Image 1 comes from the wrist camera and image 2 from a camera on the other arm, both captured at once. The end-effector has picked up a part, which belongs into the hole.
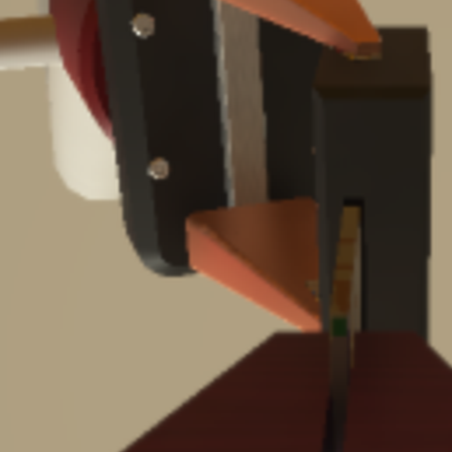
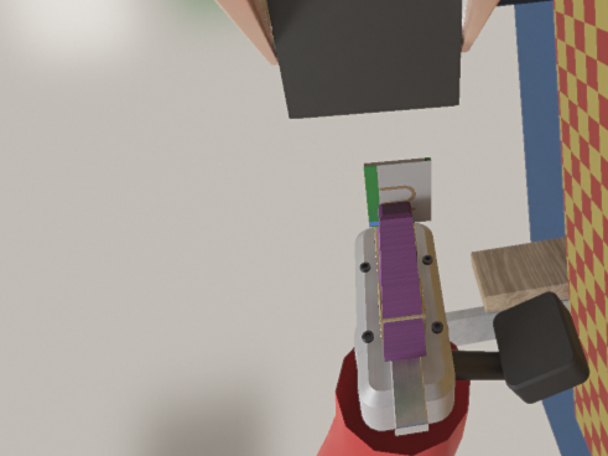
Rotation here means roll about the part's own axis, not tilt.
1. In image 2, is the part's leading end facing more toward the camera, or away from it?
toward
